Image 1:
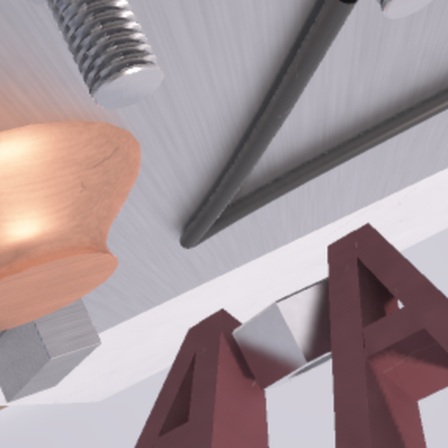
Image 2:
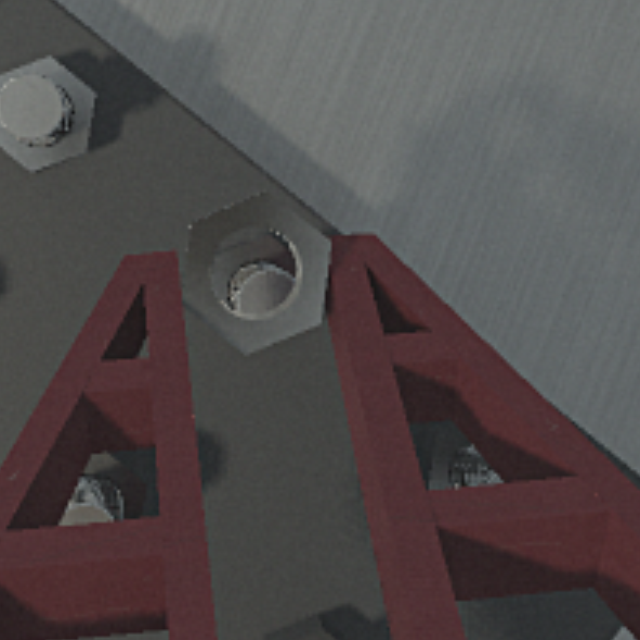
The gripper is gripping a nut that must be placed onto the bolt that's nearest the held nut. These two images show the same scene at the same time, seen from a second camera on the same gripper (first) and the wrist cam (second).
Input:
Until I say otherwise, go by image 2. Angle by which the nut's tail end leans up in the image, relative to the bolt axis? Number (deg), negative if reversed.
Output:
1

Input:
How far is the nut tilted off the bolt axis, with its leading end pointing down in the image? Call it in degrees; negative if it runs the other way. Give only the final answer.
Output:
1

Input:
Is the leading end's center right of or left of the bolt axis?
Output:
left

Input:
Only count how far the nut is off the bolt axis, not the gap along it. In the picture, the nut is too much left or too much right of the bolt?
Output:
Too much left

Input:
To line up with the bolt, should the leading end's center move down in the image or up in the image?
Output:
down

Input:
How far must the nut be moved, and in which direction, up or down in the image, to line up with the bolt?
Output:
5 mm down

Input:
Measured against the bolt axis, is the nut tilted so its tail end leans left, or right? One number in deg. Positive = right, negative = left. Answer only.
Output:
-1

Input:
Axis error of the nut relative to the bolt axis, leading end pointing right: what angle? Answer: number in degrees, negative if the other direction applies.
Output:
1

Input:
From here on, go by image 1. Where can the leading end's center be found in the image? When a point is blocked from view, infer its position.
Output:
[294, 302]

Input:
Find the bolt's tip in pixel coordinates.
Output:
[130, 89]

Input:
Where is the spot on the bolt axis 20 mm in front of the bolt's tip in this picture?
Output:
[212, 261]

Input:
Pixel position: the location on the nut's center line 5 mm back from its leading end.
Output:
[316, 344]

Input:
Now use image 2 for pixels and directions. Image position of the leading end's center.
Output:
[252, 269]

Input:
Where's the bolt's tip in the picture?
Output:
[271, 303]

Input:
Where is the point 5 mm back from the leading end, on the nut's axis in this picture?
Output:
[255, 272]

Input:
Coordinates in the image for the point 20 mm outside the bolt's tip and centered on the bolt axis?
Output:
[287, 319]

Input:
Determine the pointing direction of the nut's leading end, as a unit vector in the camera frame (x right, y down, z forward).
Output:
[0.00, 0.07, 1.00]

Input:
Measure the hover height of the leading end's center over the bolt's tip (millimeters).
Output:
27

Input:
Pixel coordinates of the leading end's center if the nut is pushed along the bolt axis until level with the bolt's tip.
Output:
[236, 256]

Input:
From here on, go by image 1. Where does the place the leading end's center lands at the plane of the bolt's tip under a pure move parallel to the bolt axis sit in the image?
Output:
[185, 79]
